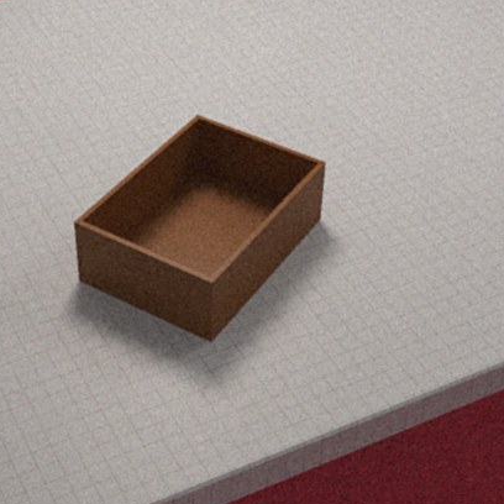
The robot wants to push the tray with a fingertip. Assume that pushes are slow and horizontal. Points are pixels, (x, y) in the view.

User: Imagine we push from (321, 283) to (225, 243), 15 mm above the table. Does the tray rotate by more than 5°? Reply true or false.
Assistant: false
